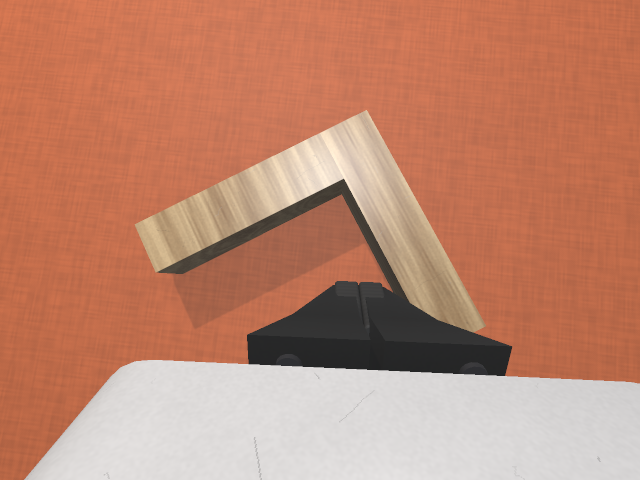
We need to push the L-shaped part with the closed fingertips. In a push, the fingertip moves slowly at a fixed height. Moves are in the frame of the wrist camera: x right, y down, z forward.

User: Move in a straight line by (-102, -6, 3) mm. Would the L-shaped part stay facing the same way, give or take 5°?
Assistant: Yes
